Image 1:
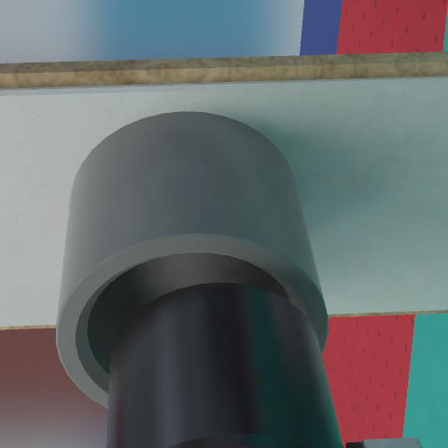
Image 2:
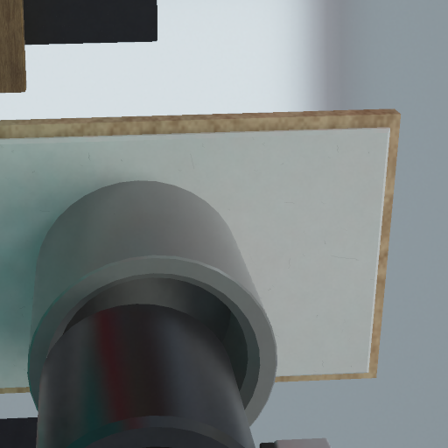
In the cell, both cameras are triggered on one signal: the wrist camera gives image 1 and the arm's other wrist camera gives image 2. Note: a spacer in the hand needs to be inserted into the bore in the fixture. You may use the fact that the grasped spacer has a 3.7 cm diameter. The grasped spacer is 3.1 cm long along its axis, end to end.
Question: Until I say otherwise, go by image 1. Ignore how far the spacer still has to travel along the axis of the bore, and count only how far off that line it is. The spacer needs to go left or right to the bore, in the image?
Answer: Left
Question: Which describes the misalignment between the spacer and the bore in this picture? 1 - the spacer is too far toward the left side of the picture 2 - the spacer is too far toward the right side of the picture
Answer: 2
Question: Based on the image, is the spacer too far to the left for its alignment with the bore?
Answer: No
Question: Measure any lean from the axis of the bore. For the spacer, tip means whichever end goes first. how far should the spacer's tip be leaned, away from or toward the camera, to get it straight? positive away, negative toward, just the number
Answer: -2°
